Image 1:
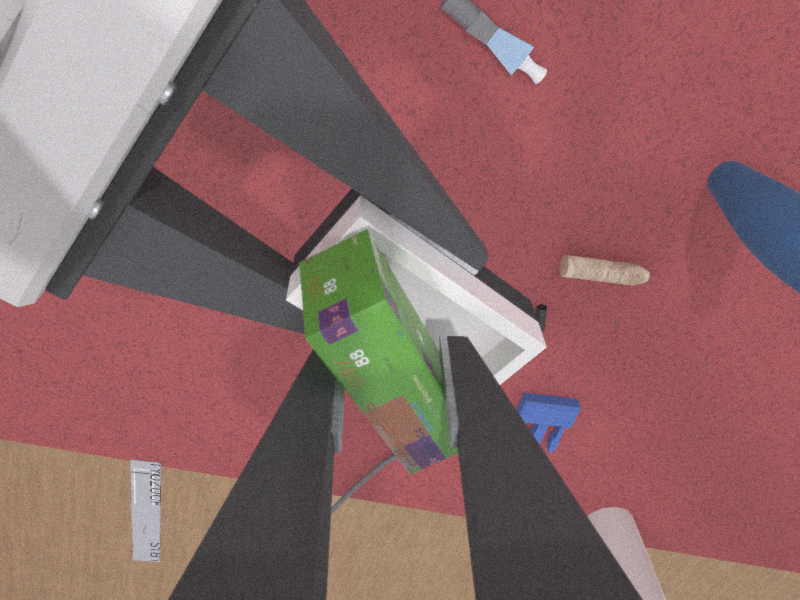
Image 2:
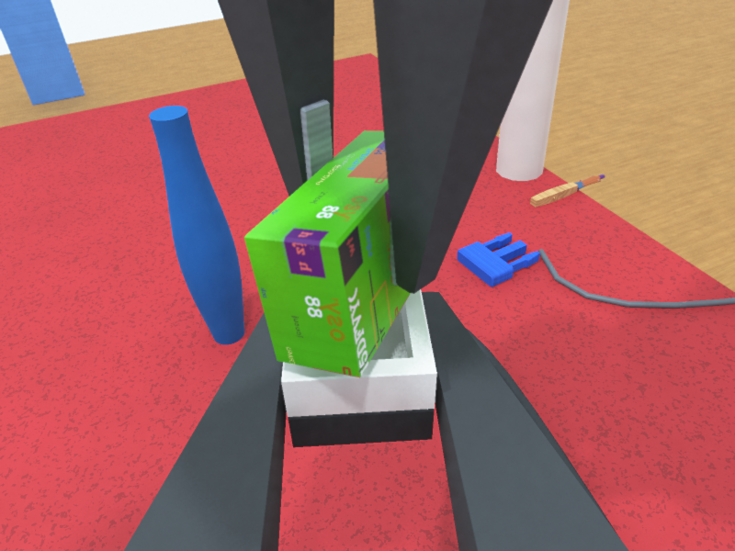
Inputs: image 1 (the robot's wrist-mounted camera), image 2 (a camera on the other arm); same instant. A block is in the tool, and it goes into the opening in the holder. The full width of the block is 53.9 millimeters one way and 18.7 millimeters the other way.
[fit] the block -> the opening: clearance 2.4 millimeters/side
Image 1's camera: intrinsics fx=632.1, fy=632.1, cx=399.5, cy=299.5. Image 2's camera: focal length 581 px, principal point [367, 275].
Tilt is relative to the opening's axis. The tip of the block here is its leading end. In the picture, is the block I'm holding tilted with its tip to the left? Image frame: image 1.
Yes
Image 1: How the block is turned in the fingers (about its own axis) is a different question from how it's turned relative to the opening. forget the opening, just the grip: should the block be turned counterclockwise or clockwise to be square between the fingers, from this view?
clockwise
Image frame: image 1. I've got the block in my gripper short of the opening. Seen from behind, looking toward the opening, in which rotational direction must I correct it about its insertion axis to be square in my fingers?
Clockwise
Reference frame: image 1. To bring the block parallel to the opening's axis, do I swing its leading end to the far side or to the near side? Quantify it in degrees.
0°
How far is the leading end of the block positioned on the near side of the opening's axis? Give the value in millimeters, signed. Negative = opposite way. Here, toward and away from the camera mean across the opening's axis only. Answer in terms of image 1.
5.2
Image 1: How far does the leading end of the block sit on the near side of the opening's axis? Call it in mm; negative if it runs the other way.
5.2
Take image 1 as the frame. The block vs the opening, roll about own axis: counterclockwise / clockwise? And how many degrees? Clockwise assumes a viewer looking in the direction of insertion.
clockwise, 25°
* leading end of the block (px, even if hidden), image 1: [380, 319]
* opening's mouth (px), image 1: [421, 325]
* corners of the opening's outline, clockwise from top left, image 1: [363, 239], [525, 350], [468, 396], [308, 298]
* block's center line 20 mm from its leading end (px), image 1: [392, 369]
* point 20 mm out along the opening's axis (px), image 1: [425, 375]
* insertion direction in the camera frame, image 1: [-0.03, -0.59, 0.81]
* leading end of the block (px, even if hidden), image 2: [369, 295]
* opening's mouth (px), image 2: [354, 275]
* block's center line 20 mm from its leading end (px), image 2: [359, 219]
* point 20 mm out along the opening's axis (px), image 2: [350, 207]
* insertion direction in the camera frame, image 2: [0.03, 0.78, 0.62]
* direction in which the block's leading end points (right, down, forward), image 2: [0.12, 0.84, 0.53]
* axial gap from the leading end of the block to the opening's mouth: 2.9 mm
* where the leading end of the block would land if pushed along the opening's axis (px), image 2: [370, 304]
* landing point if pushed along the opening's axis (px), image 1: [380, 312]
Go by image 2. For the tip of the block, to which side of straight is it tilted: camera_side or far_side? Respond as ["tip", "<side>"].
["tip", "camera_side"]
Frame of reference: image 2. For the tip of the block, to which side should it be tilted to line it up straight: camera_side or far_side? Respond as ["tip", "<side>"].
["tip", "far_side"]
